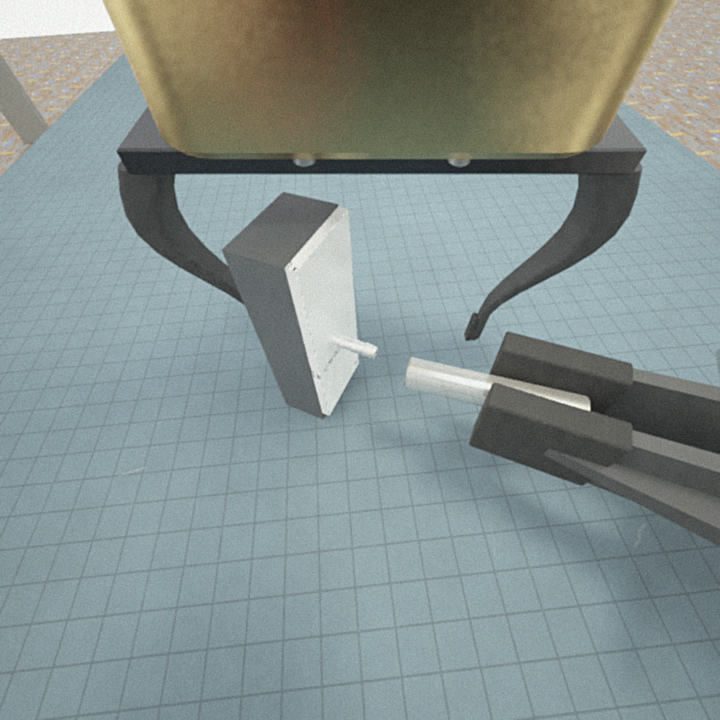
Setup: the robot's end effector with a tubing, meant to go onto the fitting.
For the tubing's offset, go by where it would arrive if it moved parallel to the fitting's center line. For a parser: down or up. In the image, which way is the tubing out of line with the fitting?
down
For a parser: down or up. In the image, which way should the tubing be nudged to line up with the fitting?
up
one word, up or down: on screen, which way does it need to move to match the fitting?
up
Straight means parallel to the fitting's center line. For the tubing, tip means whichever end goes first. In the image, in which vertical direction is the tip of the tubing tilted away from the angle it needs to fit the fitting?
Down
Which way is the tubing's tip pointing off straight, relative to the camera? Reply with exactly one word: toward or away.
toward
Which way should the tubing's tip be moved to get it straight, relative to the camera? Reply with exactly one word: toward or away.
away
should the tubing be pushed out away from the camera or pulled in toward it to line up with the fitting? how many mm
pushed out away from the camera, 2 mm
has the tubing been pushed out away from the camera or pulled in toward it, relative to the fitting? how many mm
pulled in toward the camera, 2 mm
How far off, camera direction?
2 mm too close to the camera.
